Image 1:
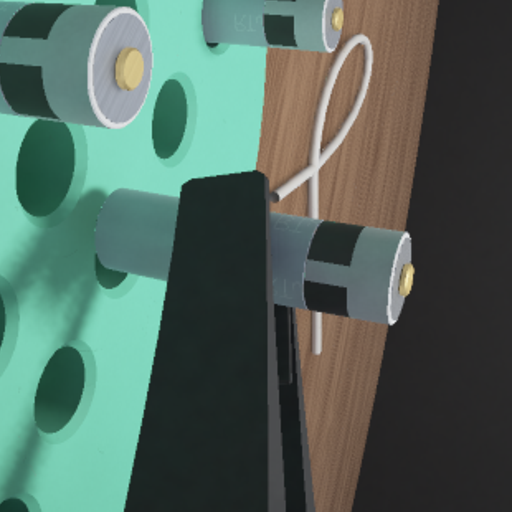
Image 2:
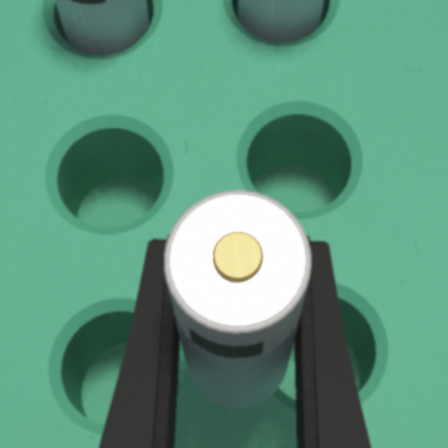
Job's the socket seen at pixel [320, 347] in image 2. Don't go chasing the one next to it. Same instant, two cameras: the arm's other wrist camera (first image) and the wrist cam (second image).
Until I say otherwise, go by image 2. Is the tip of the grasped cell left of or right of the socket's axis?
Left

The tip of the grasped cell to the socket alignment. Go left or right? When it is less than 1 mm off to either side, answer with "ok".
Right

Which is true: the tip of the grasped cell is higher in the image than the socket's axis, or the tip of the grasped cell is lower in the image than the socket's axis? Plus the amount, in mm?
Lower, 2 mm

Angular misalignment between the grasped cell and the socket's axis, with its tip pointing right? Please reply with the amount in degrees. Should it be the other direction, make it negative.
0
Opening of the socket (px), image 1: (123, 248)
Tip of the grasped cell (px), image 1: (115, 228)
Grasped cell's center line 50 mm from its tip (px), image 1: (401, 279)
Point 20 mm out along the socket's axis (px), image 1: (219, 267)
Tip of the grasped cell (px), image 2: (237, 357)
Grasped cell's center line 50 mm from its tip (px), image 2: (237, 258)
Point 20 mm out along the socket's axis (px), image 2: (332, 316)
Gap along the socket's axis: 4 mm
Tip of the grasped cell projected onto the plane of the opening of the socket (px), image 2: (237, 362)
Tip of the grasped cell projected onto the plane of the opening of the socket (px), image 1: (94, 223)

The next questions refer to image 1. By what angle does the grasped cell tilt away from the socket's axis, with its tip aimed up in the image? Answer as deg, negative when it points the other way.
0
